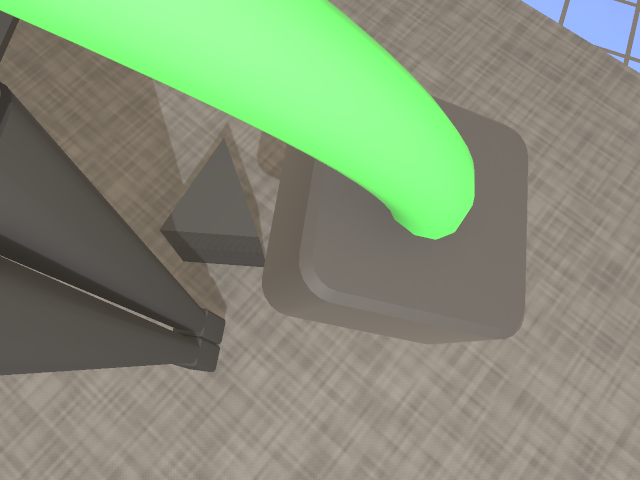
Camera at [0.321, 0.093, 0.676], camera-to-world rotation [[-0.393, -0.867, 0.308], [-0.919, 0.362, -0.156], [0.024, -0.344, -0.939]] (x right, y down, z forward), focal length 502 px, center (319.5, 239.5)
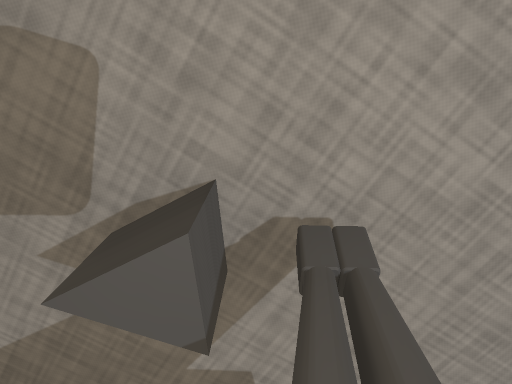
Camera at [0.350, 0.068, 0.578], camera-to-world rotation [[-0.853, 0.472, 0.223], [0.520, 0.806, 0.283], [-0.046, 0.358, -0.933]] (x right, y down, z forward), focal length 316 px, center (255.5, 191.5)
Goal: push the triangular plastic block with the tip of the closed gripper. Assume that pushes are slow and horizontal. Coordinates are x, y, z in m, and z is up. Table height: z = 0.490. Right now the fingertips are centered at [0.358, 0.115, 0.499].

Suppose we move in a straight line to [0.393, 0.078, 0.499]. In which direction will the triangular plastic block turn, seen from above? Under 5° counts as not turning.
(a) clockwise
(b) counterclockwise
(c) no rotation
b

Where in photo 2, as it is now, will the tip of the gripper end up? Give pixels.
[153, 190]

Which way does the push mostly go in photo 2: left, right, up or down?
left

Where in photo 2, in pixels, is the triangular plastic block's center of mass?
[168, 258]

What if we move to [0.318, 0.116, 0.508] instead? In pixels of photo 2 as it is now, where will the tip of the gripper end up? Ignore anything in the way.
[498, 185]

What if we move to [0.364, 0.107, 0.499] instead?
[299, 224]

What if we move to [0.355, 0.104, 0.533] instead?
[351, 279]
